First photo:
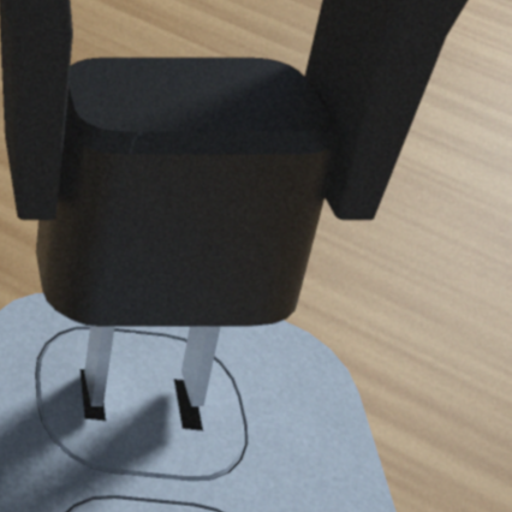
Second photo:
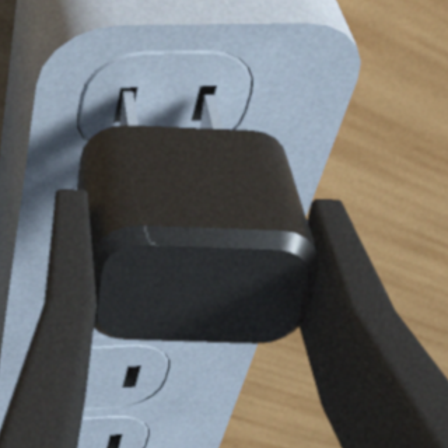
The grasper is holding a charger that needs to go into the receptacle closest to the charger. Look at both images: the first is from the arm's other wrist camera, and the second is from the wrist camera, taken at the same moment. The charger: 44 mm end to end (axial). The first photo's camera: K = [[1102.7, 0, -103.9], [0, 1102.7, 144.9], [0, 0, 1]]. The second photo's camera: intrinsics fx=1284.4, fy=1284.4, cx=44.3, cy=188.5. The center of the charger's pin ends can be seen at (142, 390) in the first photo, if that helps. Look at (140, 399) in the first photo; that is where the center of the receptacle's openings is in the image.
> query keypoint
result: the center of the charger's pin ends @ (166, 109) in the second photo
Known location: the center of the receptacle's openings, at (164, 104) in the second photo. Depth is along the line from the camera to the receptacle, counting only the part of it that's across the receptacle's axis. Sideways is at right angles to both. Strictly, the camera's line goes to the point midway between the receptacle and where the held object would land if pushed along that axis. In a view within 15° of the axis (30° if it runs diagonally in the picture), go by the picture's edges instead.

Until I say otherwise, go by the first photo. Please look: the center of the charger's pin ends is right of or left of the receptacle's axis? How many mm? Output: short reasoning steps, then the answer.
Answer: Tip at (142, 390), receptacle at (140, 399)
Gap along the axis ≈ 1.6 mm
Pushed straight in, it lands at (139, 397)
Its miss has a component of 2.2 px left
Scale that way ≈ 8.03 px/mm
Offset = 2.2 / 8.03 = 0.3 mm
Answer: 0.3 mm left
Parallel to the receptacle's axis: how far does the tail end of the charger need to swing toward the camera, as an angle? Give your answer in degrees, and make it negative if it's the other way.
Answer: 6
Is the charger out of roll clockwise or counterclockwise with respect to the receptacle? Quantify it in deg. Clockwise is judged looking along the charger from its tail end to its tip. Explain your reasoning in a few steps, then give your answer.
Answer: Across its tip, its midline runs from (87, 390) to (197, 390)
Matched to the receptacle, that would run from (87, 389) to (197, 391)
So it's rolled about 1° counterclockwise
Answer: 1° counterclockwise
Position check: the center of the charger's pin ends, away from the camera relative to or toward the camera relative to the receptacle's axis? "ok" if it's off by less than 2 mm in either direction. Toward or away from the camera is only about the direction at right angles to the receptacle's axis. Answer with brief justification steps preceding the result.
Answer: The first photo: tip at (142, 390), receptacle at (140, 399)
The second photo: tip at (166, 109), receptacle at (164, 104)
Let g be the gap along the axis, d the offset away from the first photo's camera, and s the offset to the right in the first photo
s ≈ -0.3 mm
In the first photo it looks 1.1 mm out along the axis: 0.62 g + 0.79 d = 1.1
In the second photo it looks 0.9 mm out along the axis: 0.72 g - 0.45 d + 0.53 s = 0.9
Solving: g = 1.6 mm, d = 0.2 mm
Answer: ok
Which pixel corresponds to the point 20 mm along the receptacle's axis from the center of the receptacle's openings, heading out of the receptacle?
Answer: (188, 305)
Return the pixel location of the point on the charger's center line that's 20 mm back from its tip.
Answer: (162, 269)
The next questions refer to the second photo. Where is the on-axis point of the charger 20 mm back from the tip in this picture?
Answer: (180, 184)
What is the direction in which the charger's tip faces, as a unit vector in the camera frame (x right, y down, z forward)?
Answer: [-0.02, -0.59, 0.81]
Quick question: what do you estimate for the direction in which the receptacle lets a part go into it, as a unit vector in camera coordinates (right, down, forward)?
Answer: [-0.14, -0.73, 0.67]
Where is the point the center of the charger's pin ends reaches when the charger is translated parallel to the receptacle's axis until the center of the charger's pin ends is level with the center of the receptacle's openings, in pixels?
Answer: (164, 102)
